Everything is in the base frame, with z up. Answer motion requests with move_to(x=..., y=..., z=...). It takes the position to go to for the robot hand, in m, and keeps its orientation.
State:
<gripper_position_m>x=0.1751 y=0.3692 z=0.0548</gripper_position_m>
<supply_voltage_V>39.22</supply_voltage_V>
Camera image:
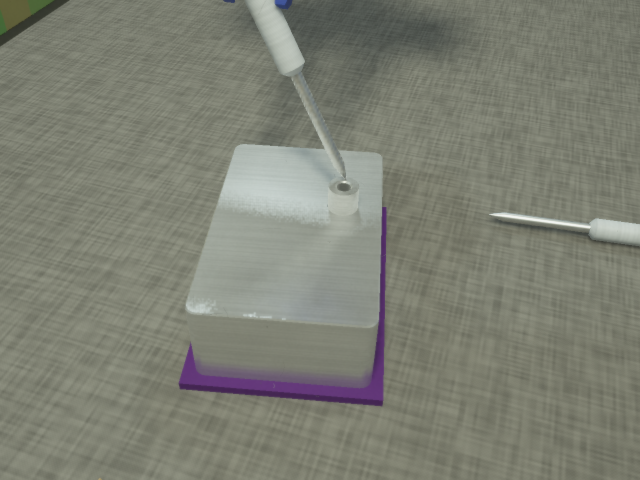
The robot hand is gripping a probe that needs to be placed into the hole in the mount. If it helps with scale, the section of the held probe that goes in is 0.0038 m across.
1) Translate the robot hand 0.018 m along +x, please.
move_to(x=0.1931, y=0.3692, z=0.0548)
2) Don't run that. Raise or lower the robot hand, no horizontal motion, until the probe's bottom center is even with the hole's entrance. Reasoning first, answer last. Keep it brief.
Now at x=0.1751 y=0.3692 z=0.0548
Move by x=0.0000 y=0.0000 z=-0.0003
x: 0.1751 + 0.0000 = 0.1751
y: 0.3692 + 0.0000 = 0.3692
z: 0.0548 - 0.0003 = 0.0545
=> move_to(x=0.1751, y=0.3692, z=0.0545)
